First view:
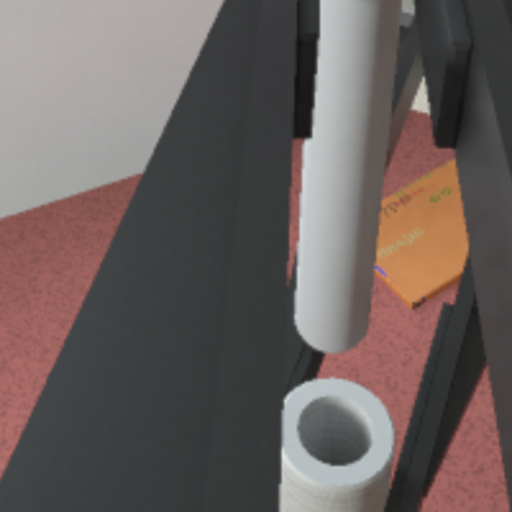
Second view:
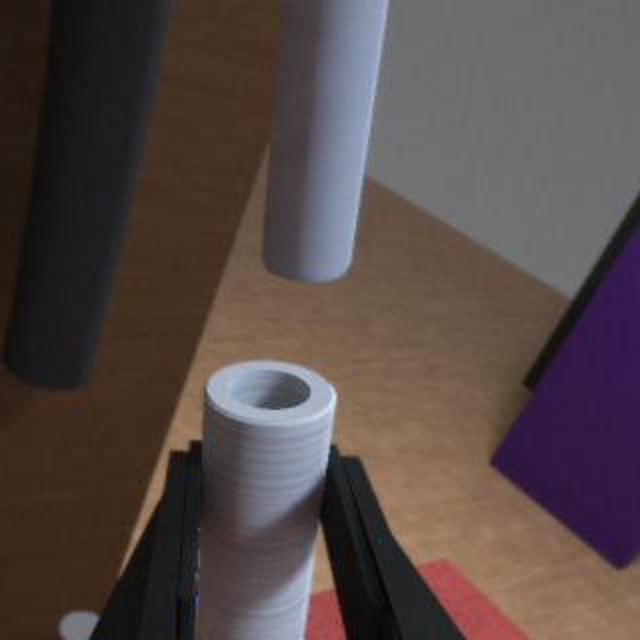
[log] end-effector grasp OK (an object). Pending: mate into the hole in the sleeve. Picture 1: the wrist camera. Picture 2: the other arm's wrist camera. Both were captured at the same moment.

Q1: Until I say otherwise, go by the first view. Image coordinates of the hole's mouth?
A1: [335, 429]

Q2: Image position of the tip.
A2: [331, 324]

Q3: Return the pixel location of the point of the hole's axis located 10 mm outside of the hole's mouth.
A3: [340, 376]

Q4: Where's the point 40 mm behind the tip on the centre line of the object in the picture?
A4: [352, 56]

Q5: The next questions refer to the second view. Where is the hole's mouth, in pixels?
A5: [269, 389]

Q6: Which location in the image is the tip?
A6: [304, 267]

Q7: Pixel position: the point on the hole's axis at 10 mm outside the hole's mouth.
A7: [276, 307]

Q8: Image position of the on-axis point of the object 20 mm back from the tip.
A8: [329, 45]

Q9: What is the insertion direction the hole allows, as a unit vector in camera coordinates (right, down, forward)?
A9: [-0.02, 0.82, 0.57]

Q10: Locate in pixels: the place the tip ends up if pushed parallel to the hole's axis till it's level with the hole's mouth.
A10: [291, 399]

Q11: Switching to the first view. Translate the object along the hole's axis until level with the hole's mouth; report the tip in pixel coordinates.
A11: [323, 407]

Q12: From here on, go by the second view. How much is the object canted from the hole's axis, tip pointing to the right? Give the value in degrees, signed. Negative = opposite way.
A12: -0.6

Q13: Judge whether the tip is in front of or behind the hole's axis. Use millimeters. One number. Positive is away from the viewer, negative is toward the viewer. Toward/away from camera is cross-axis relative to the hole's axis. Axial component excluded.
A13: -2.1

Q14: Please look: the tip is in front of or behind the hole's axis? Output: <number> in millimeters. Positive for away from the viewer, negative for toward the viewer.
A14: -2.1
